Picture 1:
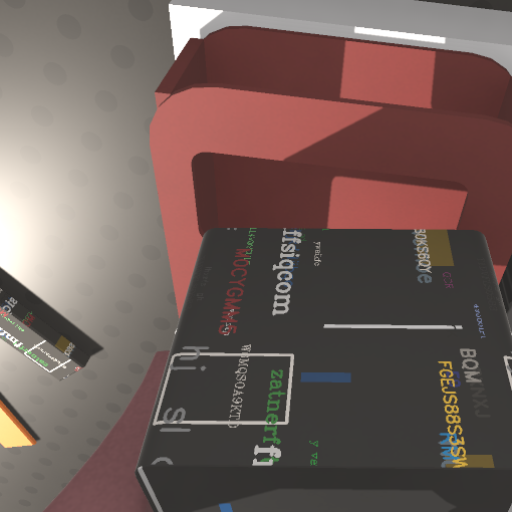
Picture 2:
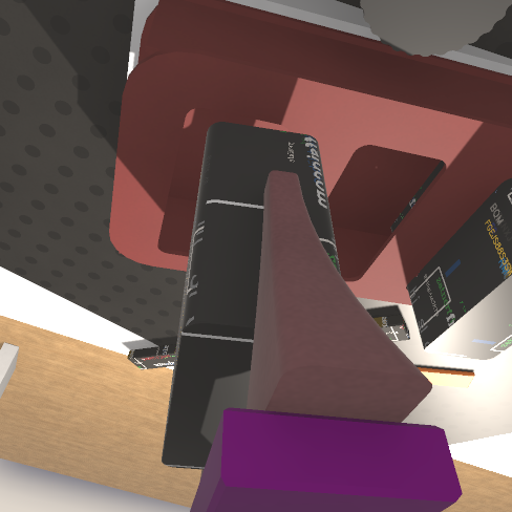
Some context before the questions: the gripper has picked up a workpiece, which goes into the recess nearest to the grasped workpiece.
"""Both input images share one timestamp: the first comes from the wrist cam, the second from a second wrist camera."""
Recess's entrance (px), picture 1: (326, 214)
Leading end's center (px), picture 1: (344, 272)
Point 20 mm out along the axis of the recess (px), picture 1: (316, 282)
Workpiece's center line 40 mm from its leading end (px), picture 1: (342, 451)
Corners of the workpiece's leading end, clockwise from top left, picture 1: (200, 227), (488, 229), (469, 312), (218, 310)
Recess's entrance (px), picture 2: (215, 198)
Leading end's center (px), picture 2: (243, 219)
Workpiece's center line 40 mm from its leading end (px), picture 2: (240, 368)
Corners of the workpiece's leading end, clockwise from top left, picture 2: (208, 118), (322, 136), (268, 290), (184, 281)
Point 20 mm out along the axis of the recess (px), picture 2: (212, 257)
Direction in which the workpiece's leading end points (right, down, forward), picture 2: [0.01, -0.67, 0.75]
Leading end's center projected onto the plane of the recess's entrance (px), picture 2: (244, 189)
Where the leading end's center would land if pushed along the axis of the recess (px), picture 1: (347, 239)

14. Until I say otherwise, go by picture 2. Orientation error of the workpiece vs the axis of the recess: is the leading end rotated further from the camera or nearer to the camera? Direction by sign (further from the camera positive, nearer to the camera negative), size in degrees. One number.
+4

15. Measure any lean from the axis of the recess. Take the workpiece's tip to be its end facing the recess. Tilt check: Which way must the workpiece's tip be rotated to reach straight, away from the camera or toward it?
The tip must be rotated 4° toward the camera.

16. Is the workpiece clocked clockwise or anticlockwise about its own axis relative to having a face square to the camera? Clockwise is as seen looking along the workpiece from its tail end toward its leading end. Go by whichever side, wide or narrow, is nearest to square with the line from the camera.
Clockwise

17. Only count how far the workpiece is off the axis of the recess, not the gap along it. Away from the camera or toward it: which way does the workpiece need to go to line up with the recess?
away

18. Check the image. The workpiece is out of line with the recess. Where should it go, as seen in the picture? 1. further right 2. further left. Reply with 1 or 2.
2

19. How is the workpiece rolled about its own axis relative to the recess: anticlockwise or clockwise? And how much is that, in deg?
Anticlockwise, 5 degrees

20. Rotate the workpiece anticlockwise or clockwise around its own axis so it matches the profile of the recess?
Clockwise

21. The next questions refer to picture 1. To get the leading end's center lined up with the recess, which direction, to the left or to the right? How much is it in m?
Left, 0.0052 m

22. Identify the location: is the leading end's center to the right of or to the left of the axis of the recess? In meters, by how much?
Right, 0.0052 m
